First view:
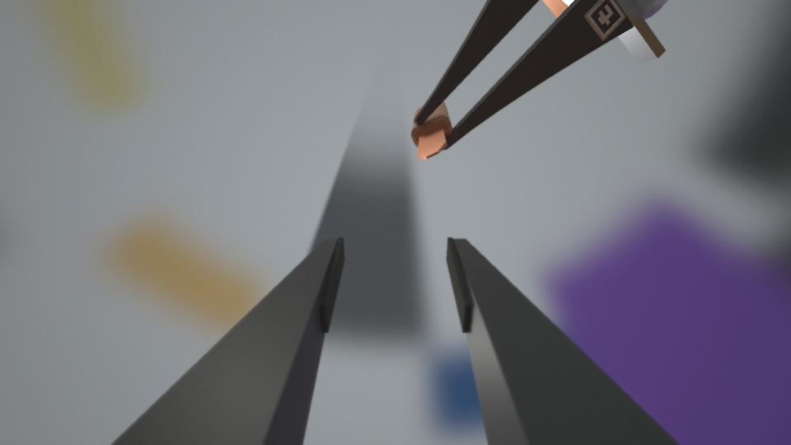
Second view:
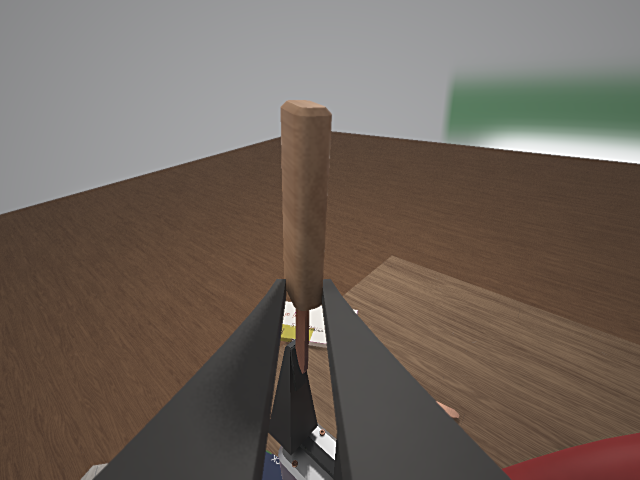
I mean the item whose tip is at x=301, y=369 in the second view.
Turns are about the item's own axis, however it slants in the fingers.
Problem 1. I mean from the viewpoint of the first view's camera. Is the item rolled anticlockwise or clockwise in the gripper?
Clockwise
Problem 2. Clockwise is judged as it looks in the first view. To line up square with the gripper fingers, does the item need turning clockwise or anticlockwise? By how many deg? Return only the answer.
Anticlockwise, 19°
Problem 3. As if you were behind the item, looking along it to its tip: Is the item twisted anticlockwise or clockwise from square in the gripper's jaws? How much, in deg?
Anticlockwise, 19°
